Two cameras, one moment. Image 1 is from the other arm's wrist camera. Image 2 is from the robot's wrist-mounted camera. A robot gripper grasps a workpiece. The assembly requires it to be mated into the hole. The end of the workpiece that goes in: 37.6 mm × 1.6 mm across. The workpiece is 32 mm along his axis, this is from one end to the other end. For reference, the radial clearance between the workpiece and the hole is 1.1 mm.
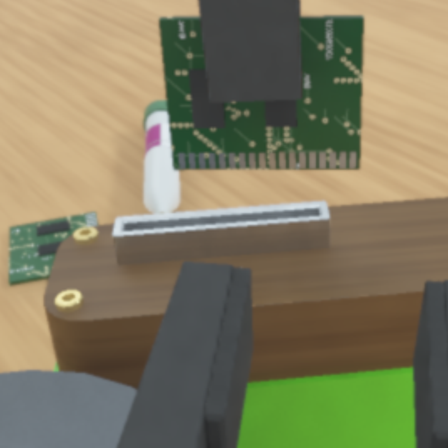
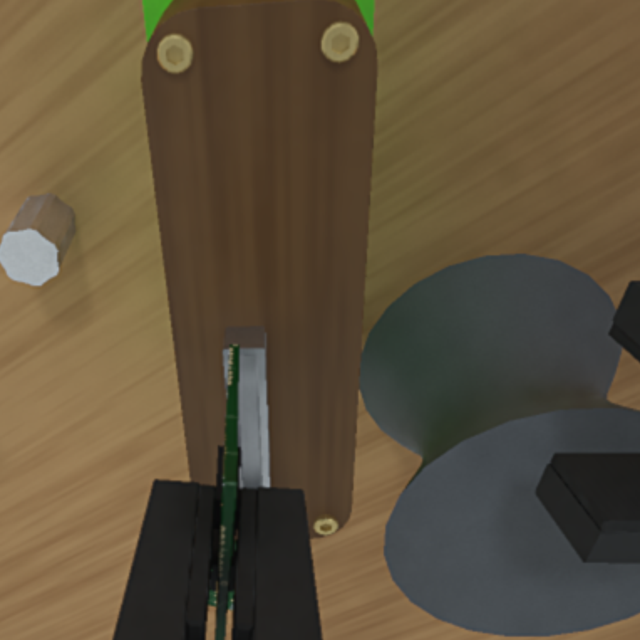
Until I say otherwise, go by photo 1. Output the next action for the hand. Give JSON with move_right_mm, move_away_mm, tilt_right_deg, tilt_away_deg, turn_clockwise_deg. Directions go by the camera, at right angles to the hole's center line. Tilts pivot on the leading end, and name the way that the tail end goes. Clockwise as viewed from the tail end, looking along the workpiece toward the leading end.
{"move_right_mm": -9.8, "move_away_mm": -2.8, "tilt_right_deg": -1, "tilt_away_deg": 1, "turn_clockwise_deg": -6}
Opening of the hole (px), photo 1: (222, 217)
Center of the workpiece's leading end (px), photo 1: (266, 168)
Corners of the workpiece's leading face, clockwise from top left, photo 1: (174, 167), (359, 166), (360, 170), (173, 170)
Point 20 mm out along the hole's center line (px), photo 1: (213, 128)
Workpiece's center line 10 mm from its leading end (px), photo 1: (265, 123)
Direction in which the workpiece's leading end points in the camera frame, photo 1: [0.01, 0.88, 0.48]
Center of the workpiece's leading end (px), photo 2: (229, 436)
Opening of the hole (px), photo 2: (248, 443)
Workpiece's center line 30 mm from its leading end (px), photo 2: (224, 573)
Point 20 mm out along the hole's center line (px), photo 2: (246, 523)
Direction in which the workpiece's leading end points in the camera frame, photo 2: [0.05, -0.59, 0.81]
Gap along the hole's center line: 9 mm
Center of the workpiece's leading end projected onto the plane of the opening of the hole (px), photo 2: (231, 403)
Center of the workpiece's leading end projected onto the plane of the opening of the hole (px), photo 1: (269, 207)
